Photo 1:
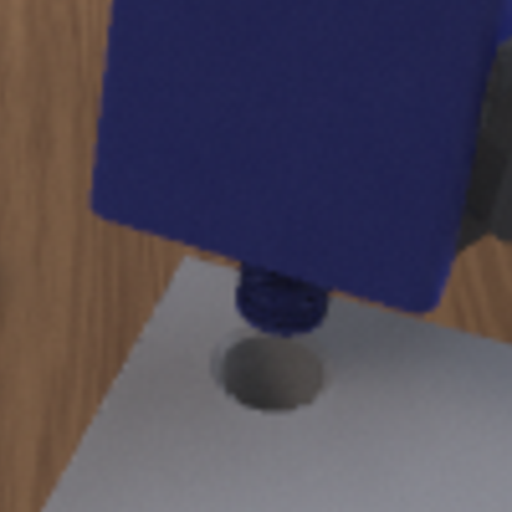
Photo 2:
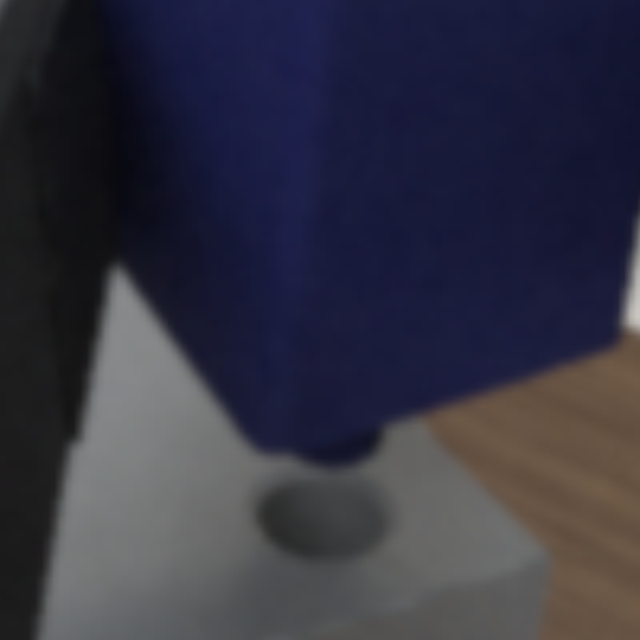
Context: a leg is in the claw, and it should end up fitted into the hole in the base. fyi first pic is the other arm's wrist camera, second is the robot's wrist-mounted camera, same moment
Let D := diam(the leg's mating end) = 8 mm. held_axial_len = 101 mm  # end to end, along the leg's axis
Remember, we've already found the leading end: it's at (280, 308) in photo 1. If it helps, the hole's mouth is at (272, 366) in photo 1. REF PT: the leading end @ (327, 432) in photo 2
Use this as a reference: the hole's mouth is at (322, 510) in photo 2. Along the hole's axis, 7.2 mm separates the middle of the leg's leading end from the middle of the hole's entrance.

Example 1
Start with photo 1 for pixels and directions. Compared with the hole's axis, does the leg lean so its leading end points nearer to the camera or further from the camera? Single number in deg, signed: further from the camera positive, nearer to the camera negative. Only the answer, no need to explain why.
-4
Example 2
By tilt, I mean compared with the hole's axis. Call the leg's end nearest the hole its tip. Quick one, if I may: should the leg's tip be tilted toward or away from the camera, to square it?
Away
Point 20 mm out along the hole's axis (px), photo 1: (289, 191)
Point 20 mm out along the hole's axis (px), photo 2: (345, 281)
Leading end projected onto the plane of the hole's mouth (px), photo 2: (319, 511)
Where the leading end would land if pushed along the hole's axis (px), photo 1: (274, 367)
